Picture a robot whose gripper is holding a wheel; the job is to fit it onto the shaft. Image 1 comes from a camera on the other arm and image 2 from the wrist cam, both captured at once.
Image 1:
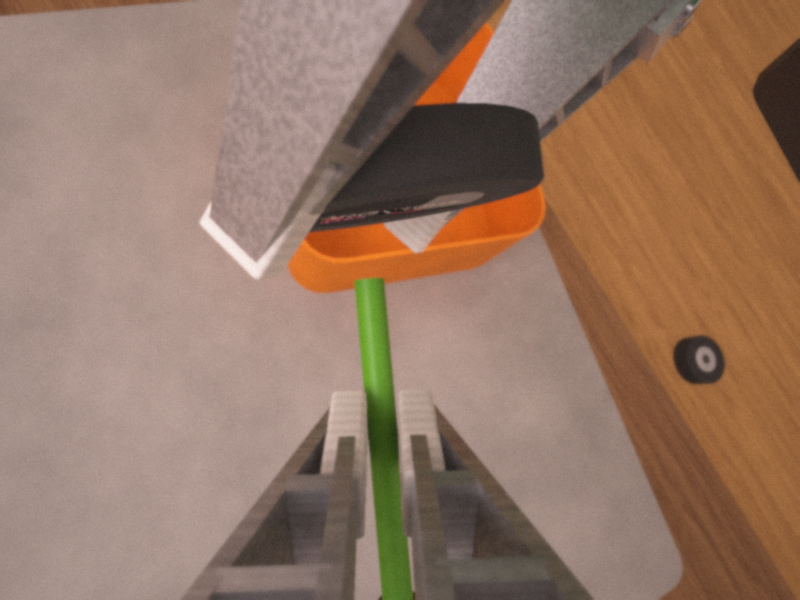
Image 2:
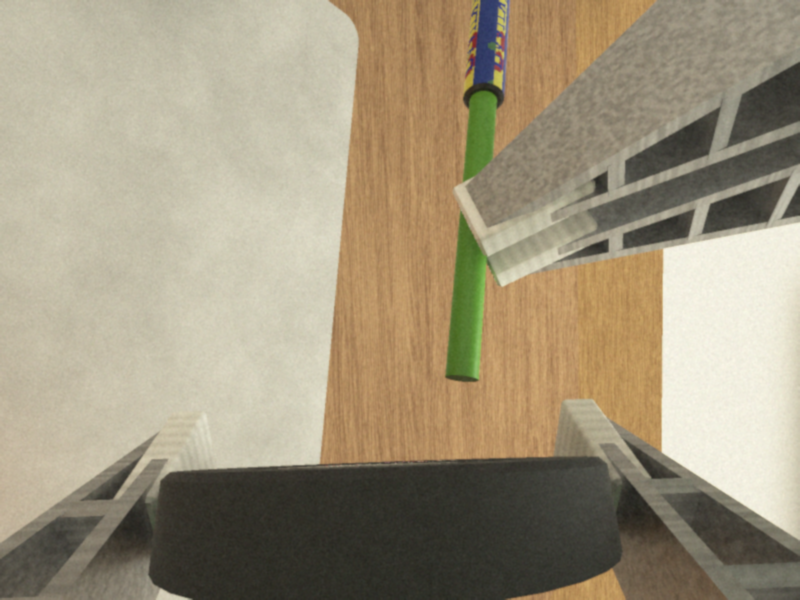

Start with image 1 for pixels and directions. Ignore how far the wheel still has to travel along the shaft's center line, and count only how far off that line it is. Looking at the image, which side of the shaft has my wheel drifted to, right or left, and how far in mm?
Right, 5 mm
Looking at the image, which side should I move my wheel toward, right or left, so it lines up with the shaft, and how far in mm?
Left, 5 mm
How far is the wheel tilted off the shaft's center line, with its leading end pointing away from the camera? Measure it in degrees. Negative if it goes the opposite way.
8
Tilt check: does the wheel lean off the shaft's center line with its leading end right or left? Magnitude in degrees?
4 deg right
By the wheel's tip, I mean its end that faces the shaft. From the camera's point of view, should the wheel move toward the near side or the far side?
Toward the near side.
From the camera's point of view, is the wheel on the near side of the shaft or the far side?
The far side.
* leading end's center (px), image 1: (389, 211)
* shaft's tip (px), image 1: (369, 279)
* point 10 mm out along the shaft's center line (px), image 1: (363, 220)
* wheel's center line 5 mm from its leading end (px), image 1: (385, 184)
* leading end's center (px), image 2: (387, 463)
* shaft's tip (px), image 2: (461, 378)
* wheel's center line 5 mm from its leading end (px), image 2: (388, 502)
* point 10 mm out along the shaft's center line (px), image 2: (456, 448)
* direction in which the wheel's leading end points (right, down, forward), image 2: [-0.03, -0.94, 0.33]
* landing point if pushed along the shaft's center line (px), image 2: (399, 369)
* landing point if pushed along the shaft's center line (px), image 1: (395, 281)
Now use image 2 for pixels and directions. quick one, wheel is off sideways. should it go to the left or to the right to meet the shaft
to the right
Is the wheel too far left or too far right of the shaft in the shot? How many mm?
Left, 9 mm
